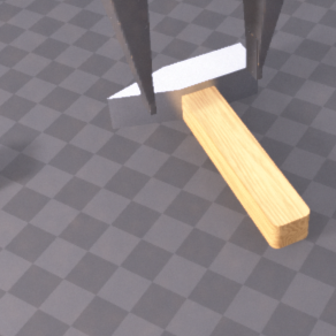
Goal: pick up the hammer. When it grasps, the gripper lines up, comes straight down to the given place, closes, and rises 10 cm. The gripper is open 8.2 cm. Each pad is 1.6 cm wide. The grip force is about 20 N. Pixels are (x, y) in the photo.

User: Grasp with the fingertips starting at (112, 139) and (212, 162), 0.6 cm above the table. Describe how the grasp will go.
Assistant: A finger hits the hammer on the way in.
